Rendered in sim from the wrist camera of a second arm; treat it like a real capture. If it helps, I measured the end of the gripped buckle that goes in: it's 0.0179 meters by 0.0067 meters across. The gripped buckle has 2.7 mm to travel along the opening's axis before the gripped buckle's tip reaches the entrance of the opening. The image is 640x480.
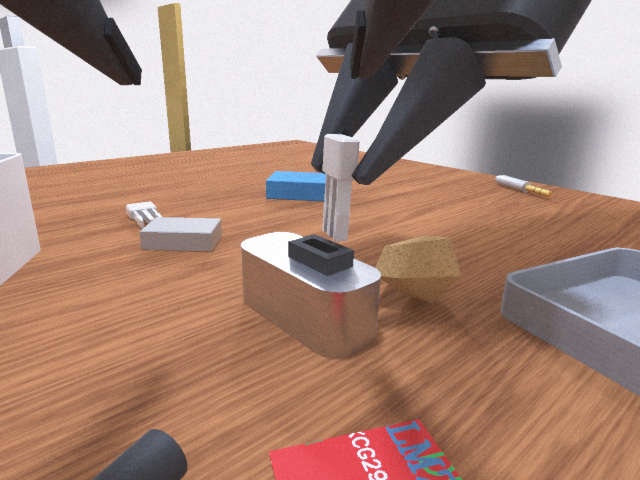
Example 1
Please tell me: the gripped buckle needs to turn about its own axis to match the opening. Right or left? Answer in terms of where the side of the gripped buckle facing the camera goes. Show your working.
Across its tip, its midline runs from (327, 236) to (340, 235)
Matched to the opening, that would run from (329, 236) to (339, 234)
So it's rolled about 22° left
=> Right

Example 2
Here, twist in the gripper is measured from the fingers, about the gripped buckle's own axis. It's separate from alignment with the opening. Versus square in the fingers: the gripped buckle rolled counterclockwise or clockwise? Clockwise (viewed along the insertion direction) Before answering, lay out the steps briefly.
Across its tip, its midline runs from (327, 236) to (340, 235)
Square in the fingers, that would run from (329, 236) to (339, 234)
So it's rolled about 20° clockwise
=> Clockwise

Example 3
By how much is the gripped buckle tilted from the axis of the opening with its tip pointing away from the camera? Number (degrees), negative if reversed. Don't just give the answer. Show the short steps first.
Tip at (334, 235)
30 mm back along its center line: (339, 173)
If it were straight, that would be at (336, 173)
The difference has a component of 0.4 px farther from the camera
At about 0.46 px/mm, that's 0.4 / 0.46 = 0.9 mm
Its tail end leans asin(0.9 / 30) = 2° that way, so its tip points closer to the camera
=> -2

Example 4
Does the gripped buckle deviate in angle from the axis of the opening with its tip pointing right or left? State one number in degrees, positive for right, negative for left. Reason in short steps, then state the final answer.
Tip at (334, 235)
30 mm back along its center line: (339, 173)
If it were straight, that would be at (336, 173)
The difference has a component of 2.4 px right
At about 2.2 px/mm, that's 2.4 / 2.2 = 1.1 mm
Its tail end leans asin(1.1 / 30) = 2° that way, so its tip points left
=> -2

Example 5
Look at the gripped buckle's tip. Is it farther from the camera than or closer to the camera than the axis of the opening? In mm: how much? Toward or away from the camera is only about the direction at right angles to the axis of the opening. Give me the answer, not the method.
Farther, 6.5 mm

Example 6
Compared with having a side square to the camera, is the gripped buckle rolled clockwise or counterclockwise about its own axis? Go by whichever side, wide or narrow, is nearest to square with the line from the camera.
Counterclockwise

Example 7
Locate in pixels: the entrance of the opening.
(320, 245)

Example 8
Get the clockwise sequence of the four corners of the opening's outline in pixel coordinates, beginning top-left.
(300, 241), (313, 238), (340, 249), (328, 253)

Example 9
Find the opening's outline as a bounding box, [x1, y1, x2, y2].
[300, 238, 340, 253]

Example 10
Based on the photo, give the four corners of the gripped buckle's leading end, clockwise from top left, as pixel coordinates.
(322, 230), (334, 230), (347, 240), (334, 241)

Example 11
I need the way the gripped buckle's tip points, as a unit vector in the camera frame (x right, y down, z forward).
[-0.05, 0.95, 0.31]

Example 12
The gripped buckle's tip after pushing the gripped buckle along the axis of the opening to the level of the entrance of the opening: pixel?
(334, 241)
